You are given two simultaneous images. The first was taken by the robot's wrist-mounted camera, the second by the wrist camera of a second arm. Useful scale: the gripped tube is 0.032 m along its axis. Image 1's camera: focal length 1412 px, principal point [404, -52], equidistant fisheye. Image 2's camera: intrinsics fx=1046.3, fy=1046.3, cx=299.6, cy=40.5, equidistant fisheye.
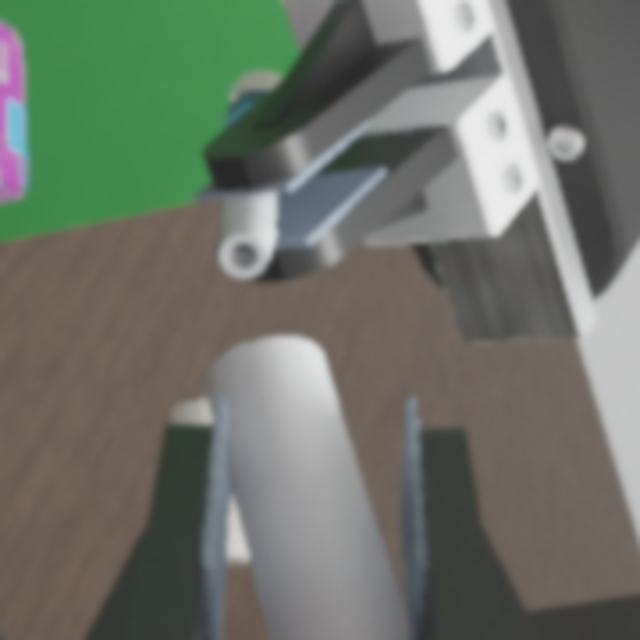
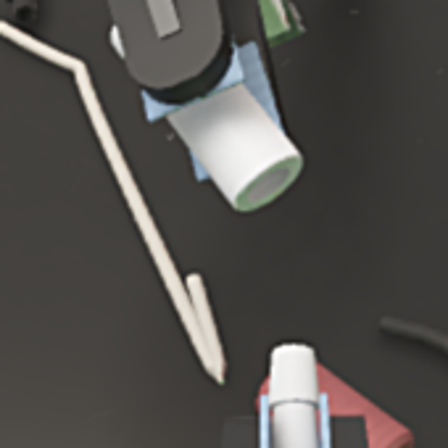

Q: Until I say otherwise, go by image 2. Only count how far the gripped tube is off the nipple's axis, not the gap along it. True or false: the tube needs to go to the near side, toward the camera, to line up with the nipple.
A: False
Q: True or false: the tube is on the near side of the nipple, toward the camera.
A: True
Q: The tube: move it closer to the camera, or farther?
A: Farther
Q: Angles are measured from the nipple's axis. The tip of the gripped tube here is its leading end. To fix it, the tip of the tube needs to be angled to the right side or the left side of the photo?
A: It needs to be angled to the left side.
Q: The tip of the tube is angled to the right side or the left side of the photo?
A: It is angled to the right side.
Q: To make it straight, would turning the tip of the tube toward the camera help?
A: Yes
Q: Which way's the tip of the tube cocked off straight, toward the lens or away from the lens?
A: Away
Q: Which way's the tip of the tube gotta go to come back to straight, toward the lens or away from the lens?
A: Toward
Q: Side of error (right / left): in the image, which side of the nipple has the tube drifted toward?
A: Left
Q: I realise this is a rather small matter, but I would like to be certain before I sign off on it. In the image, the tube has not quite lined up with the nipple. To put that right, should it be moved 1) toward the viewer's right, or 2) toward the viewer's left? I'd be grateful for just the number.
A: 1
